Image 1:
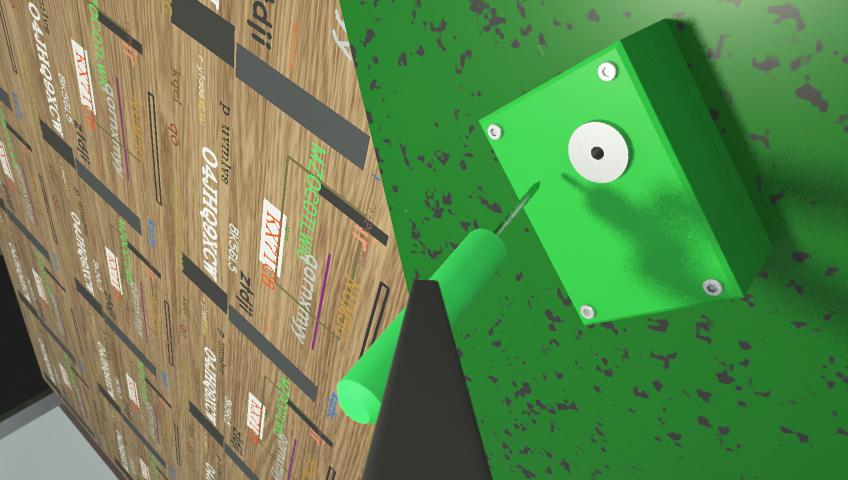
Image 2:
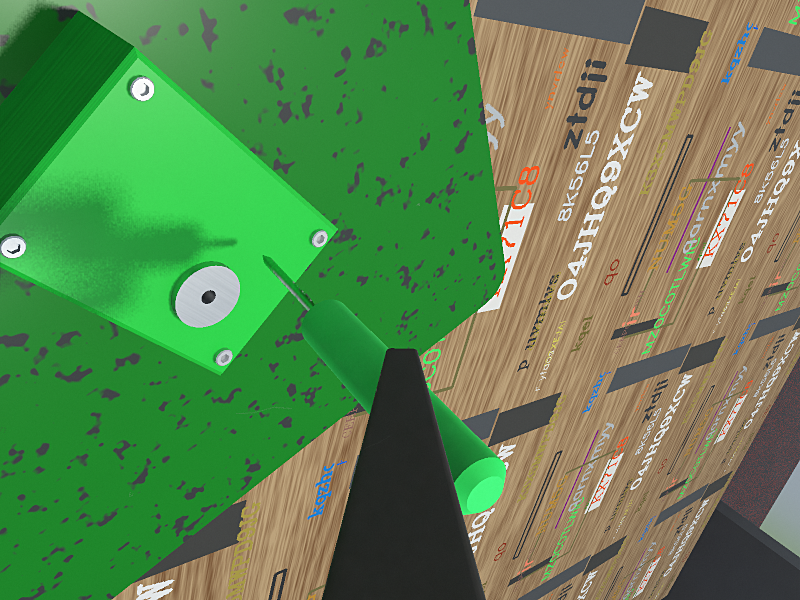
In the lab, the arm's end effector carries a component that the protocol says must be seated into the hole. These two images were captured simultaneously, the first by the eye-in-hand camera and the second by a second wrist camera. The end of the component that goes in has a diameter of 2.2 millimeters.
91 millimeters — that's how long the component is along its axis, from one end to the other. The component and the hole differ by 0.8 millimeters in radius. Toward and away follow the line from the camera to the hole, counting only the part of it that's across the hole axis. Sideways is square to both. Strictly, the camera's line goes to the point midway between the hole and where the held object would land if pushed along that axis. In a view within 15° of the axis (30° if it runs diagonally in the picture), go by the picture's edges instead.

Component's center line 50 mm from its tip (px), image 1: (457, 282)
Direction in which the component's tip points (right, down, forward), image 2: [-0.51, -0.44, 0.74]
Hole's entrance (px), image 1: (597, 153)
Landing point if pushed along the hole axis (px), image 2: (249, 244)
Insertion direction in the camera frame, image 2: [-0.62, -0.47, 0.62]
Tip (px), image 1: (539, 181)
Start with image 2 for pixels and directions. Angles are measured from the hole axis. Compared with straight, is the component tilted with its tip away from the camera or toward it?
It's tilted with its tip away from the camera.
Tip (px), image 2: (262, 255)
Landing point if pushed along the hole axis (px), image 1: (550, 173)
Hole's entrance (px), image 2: (208, 297)
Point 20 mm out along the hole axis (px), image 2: (248, 337)
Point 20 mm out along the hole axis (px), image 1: (562, 178)
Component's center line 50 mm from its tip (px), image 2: (359, 359)
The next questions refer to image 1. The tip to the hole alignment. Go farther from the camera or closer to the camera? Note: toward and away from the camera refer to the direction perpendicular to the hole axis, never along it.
Closer
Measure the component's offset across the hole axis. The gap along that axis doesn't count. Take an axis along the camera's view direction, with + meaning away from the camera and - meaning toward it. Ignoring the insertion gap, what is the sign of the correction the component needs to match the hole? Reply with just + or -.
-
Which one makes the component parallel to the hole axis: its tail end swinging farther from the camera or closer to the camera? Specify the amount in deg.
Farther, 1°
